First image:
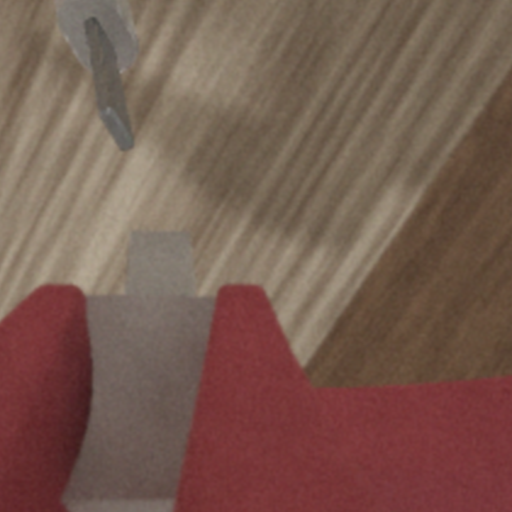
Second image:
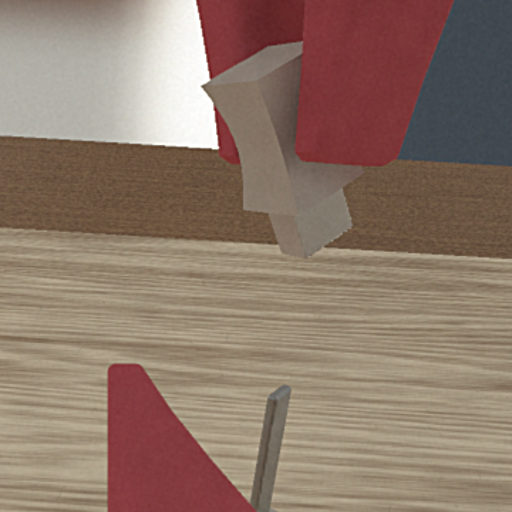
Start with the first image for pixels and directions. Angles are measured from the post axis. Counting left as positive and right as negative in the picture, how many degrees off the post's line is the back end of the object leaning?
13°
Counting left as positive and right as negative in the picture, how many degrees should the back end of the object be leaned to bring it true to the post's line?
-13°
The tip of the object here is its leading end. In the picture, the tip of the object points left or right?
right
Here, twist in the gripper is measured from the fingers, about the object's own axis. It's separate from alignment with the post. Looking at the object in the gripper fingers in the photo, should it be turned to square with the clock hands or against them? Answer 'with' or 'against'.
against
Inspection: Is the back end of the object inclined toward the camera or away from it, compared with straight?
The back end is inclined 23° away from the camera.
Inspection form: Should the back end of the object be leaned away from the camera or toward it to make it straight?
The back end should be leaned 23° toward the camera.
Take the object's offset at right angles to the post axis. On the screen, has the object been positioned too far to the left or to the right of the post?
It has been positioned too far to the right.
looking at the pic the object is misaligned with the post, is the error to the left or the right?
to the right
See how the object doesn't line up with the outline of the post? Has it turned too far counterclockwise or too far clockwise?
clockwise
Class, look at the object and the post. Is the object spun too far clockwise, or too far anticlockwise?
clockwise
